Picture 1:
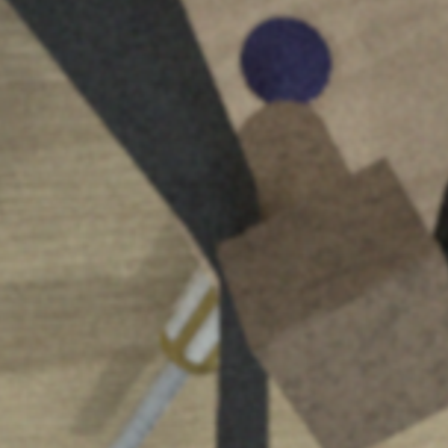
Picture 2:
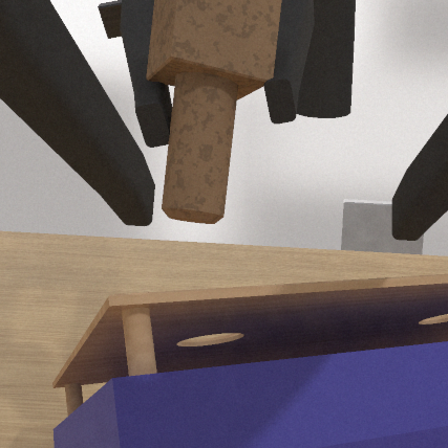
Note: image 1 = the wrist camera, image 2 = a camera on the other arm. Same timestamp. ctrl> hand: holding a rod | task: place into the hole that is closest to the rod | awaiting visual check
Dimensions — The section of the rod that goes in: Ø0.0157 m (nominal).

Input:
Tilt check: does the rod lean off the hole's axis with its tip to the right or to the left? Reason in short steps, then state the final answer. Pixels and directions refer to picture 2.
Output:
Tip at (191, 220)
50 mm back along its center line: (213, 23)
If it were straight, that would be at (167, 40)
The difference has a component of 46.7 px to the right
At about 3.91 px/mm, that's 46.7 / 3.91 = 11.9 mm
Its tail end leans asin(11.9 / 50) = 14° that way, so its tip points to the left
Answer: left
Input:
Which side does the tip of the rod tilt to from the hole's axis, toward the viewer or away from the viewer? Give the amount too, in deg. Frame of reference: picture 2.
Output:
away, 13 degrees
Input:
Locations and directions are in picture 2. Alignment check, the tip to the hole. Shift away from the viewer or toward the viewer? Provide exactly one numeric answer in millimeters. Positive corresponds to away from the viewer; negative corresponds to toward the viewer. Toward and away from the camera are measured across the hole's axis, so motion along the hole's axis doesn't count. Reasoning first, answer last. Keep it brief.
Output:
Picture 2: tip at (191, 220), hole at (209, 331)
Picture 1: tip at (279, 140), hole at (285, 65)
Let g be the gap along the axis, d the offset away from picture 2's camera, and s the offset to the right in picture 2
s ≈ -0.6 mm
In picture 2 it looks 28.6 mm out along the axis: 0.99 g - 0.16 d = 28.6
In picture 1 it looks 11.6 mm out along the axis: 0.25 g - 0.93 d - 0.28 s = 11.6
Solving: g = 28.1 mm, d = -4.7 mm
Answer: 4.7
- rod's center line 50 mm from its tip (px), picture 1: (367, 329)
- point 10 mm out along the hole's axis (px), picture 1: (283, 80)
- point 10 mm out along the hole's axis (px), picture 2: (204, 293)
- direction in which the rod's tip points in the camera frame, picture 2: [-0.12, 0.99, 0.03]
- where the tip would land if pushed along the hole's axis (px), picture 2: (206, 329)
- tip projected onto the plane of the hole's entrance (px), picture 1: (285, 91)
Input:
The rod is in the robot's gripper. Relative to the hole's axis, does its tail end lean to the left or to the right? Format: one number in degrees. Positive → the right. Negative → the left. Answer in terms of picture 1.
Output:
17
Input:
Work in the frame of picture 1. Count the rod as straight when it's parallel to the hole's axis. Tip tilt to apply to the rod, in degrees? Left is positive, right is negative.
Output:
-17°
